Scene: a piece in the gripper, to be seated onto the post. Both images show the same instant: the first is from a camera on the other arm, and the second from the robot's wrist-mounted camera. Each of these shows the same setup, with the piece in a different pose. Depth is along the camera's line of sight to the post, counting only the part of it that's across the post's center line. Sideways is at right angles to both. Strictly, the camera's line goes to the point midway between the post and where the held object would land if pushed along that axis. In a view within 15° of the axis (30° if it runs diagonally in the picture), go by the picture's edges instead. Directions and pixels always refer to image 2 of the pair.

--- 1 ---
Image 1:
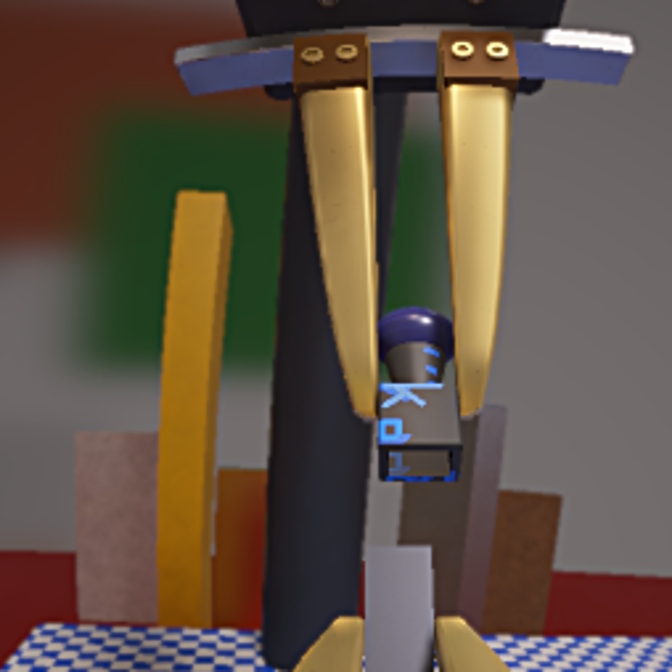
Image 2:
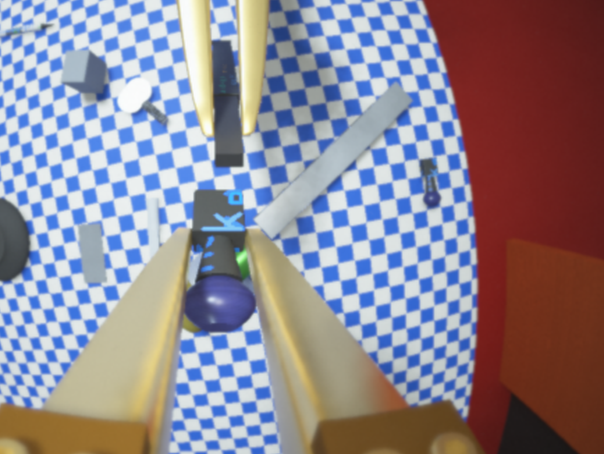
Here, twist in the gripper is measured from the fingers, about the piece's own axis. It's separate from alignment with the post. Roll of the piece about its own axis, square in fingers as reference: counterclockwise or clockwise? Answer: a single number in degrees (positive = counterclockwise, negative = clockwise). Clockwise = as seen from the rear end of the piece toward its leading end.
1
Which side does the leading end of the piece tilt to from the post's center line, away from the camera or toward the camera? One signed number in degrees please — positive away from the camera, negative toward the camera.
-6
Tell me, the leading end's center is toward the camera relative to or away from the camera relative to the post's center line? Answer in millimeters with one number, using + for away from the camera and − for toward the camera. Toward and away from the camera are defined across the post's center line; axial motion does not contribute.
1.3
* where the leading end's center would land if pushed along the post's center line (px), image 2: (217, 163)

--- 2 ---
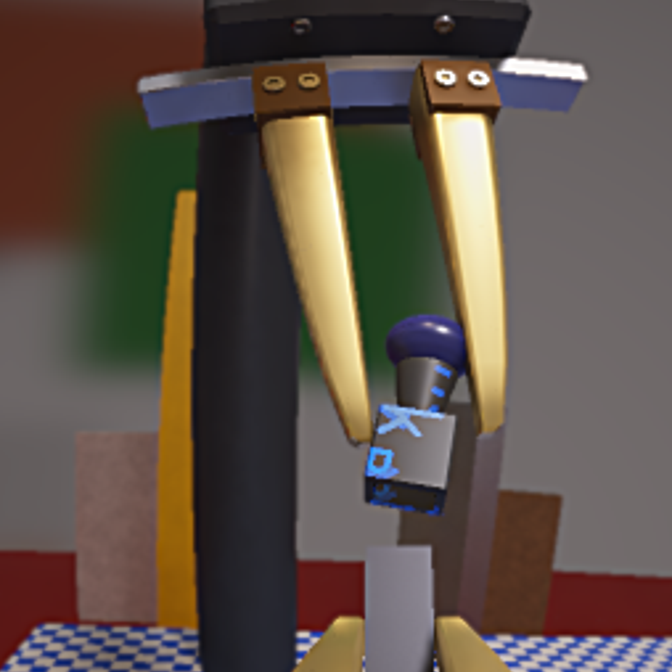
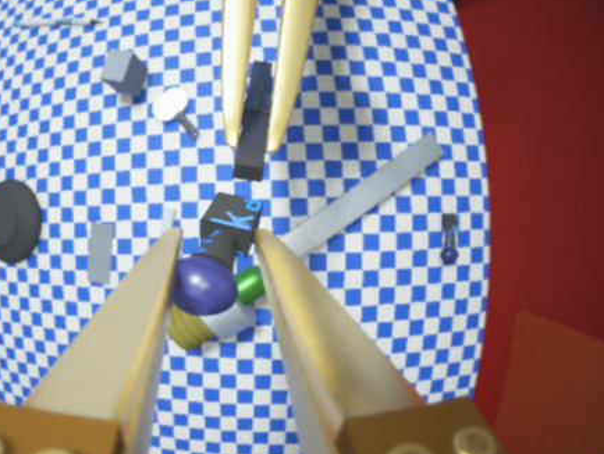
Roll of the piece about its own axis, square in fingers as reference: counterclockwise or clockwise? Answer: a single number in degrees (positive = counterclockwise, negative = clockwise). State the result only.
-2
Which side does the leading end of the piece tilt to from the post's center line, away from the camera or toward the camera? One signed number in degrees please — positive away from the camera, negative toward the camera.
4
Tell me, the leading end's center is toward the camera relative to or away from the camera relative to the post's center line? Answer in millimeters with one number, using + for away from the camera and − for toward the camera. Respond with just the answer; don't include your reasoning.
5.0
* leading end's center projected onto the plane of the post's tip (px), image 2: (243, 184)

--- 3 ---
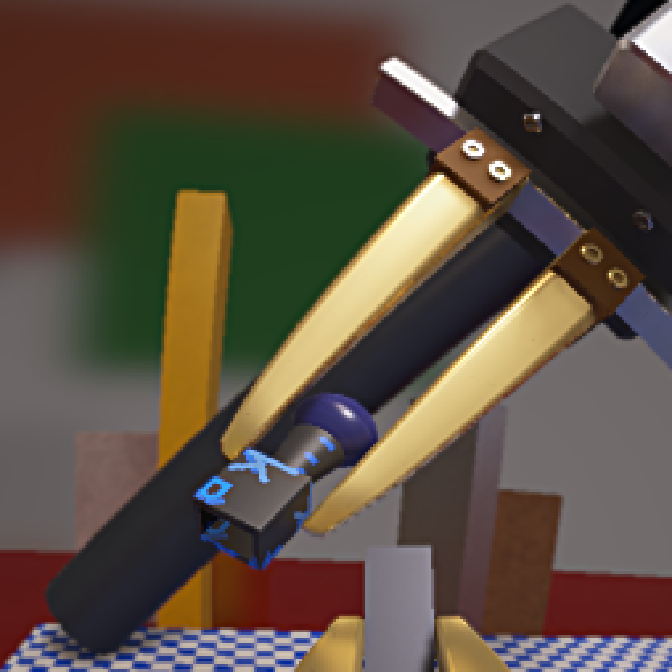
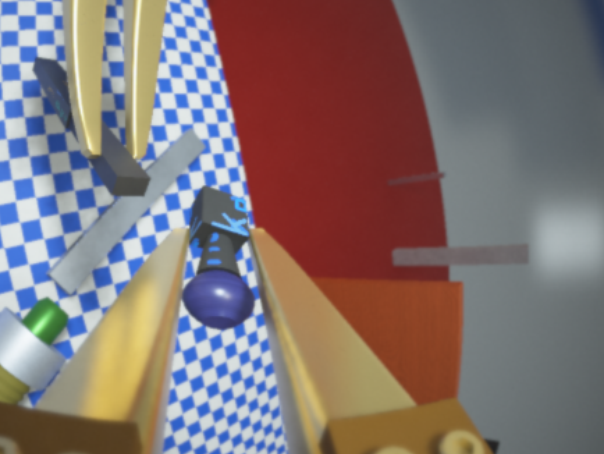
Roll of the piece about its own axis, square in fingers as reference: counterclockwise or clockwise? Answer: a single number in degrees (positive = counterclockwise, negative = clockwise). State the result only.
-24
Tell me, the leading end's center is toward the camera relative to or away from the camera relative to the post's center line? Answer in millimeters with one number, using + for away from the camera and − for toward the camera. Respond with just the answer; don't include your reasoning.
26.5
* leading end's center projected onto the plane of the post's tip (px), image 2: (209, 194)

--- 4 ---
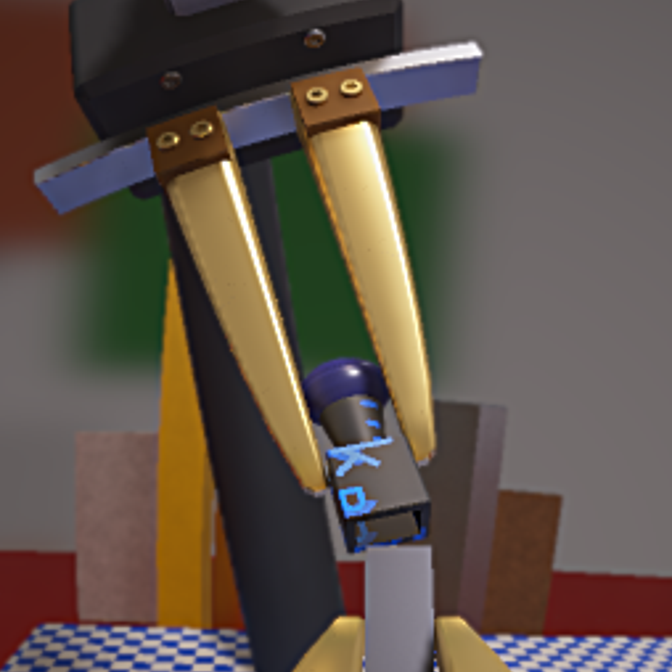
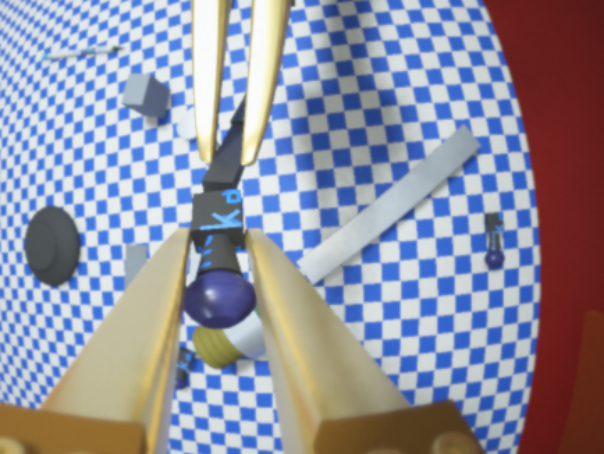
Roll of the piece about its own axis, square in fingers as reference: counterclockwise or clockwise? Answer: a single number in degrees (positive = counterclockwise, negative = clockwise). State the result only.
8
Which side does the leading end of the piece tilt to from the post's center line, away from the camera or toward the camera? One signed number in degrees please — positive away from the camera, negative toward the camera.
0
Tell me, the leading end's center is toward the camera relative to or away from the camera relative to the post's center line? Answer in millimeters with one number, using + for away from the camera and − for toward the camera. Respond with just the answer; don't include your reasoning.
0.5
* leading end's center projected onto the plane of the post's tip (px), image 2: (222, 192)

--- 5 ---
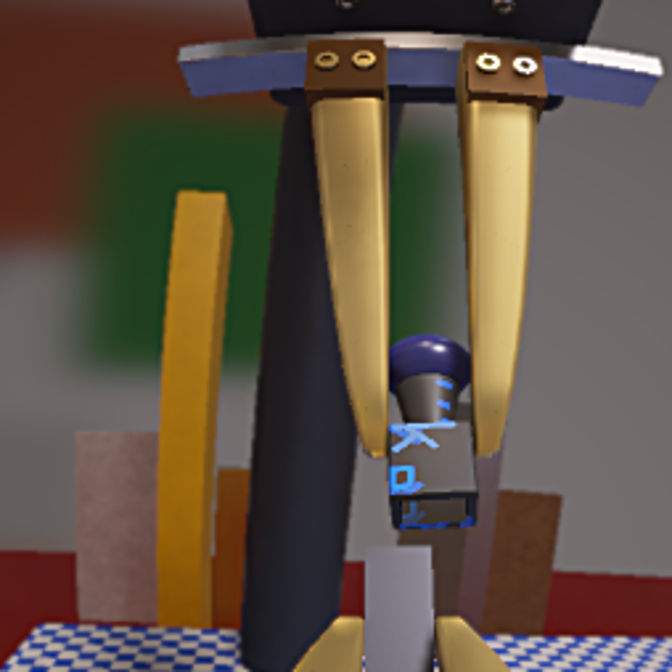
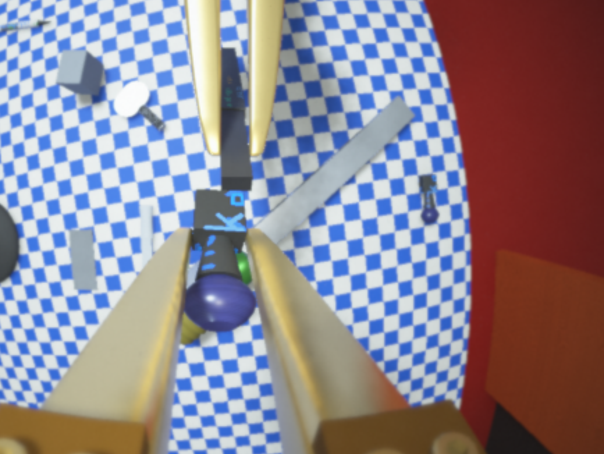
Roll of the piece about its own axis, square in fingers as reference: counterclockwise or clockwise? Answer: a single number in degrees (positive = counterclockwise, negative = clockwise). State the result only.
-5
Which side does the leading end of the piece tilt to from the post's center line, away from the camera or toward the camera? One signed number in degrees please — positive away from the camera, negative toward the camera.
-4
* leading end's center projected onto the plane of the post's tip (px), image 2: (218, 184)

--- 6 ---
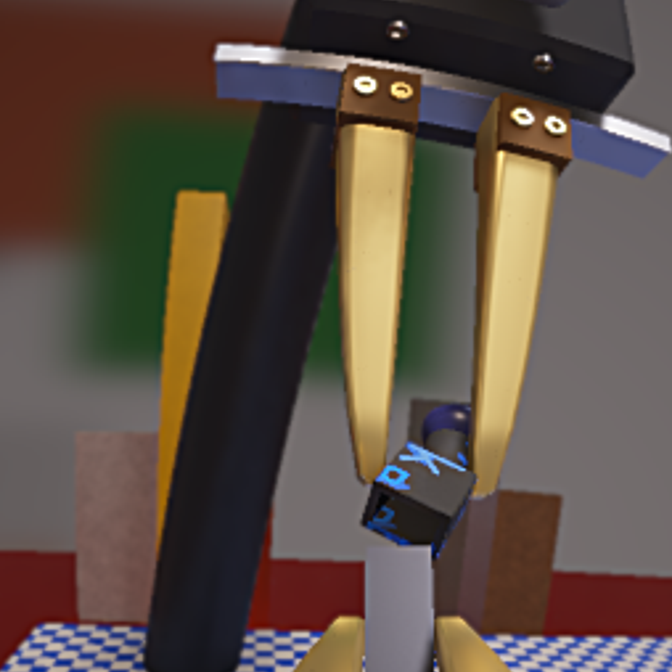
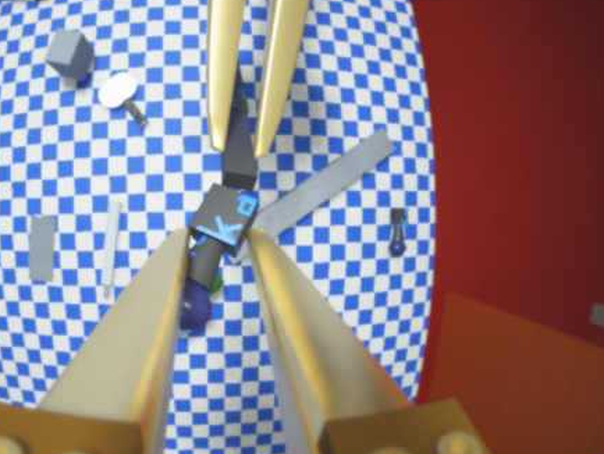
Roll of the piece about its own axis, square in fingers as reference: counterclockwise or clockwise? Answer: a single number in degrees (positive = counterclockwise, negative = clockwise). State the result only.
5
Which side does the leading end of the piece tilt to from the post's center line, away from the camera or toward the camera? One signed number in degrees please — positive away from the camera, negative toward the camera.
-19
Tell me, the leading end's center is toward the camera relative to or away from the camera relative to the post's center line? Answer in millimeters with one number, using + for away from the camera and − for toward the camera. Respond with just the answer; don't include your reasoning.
1.1
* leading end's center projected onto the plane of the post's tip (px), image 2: (234, 184)
